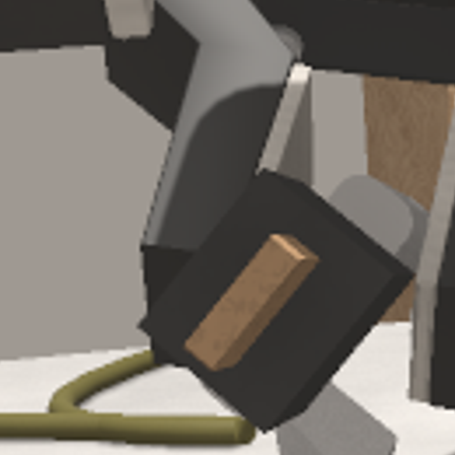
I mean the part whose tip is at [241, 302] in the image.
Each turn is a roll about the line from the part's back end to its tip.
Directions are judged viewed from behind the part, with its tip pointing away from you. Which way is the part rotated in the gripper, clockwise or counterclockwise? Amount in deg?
Counterclockwise, 31 degrees
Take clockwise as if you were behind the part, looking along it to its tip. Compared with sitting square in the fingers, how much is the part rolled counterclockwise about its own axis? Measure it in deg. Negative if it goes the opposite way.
+31
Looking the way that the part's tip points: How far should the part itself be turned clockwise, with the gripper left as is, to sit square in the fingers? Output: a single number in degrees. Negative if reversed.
+31
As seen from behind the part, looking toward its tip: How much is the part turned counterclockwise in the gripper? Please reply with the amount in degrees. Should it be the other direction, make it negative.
+31
